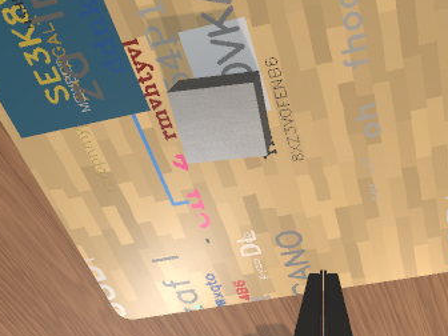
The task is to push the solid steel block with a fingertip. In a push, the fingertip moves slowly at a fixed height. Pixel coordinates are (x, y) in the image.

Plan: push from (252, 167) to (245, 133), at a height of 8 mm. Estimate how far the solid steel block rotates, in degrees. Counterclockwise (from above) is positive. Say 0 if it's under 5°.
11
